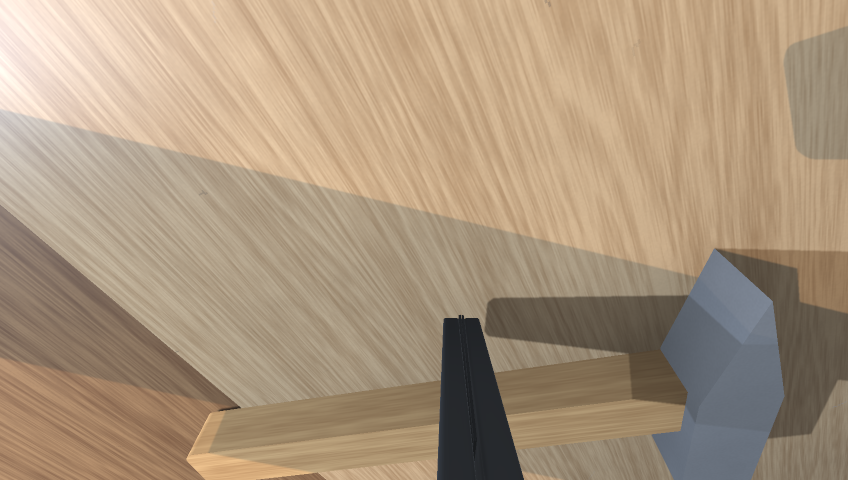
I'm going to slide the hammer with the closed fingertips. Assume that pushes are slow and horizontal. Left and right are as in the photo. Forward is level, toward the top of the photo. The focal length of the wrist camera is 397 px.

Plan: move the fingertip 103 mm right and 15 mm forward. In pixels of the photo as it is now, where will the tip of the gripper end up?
(820, 299)

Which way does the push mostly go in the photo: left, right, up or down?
right

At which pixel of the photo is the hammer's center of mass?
(674, 401)

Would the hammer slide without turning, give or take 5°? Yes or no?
No
